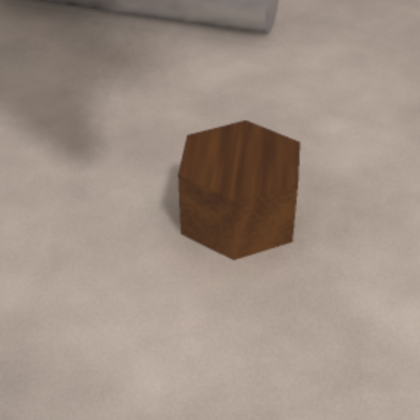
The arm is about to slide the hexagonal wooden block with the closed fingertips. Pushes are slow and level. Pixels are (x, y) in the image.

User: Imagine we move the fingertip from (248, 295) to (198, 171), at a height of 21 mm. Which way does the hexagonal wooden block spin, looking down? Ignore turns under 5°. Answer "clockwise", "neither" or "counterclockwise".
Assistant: clockwise
